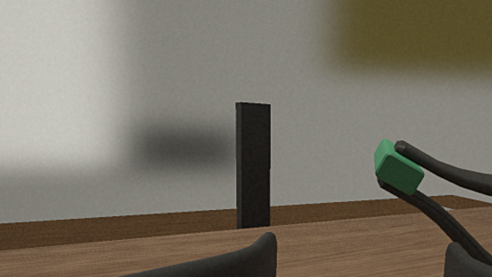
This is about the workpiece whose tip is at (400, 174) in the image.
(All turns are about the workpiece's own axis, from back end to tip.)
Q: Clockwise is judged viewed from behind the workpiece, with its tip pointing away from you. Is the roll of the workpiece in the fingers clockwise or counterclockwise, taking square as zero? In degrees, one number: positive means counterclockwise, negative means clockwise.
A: 0

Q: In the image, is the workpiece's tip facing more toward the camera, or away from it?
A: Toward
